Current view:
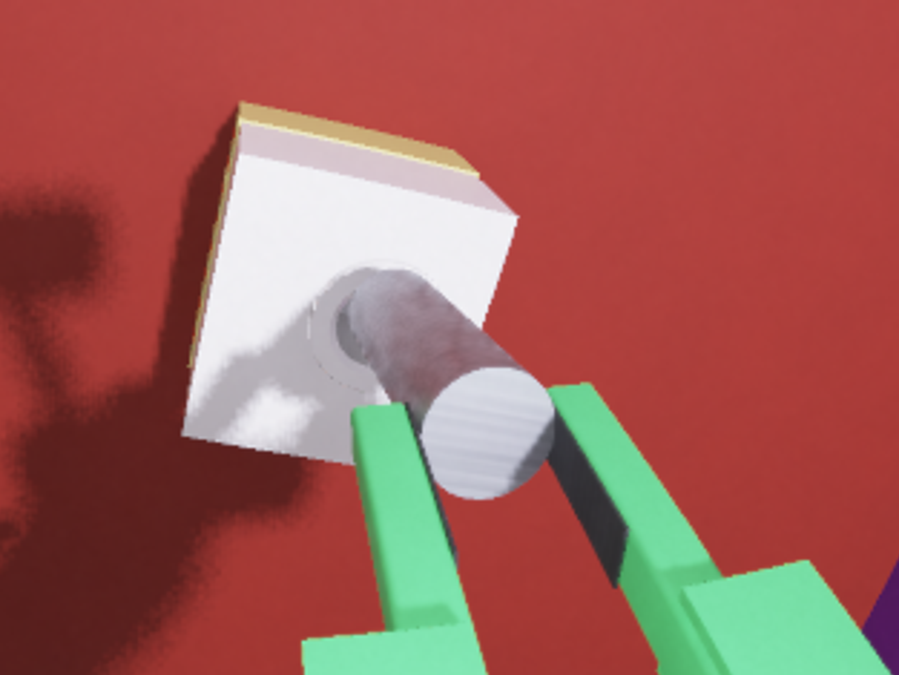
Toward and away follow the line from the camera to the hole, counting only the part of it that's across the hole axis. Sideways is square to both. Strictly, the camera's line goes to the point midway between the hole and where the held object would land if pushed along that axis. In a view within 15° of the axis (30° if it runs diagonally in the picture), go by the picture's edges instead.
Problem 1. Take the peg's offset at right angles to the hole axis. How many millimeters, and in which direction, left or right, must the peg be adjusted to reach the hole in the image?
5 mm, left
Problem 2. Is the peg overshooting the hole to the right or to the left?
right
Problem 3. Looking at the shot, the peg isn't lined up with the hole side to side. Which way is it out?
Right
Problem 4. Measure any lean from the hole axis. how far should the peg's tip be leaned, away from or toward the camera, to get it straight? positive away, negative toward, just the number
-8°
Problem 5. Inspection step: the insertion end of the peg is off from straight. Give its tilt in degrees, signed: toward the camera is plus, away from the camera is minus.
-8°
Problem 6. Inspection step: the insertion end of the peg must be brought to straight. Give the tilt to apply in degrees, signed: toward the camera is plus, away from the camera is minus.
8°
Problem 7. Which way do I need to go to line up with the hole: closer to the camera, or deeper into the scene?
Deeper into the scene.
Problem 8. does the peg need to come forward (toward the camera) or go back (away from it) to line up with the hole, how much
back, 14 mm
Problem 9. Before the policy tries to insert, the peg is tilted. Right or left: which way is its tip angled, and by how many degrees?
Left, 5 degrees
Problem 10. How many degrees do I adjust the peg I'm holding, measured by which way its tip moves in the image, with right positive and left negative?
5°
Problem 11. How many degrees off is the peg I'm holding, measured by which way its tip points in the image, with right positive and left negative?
-5°
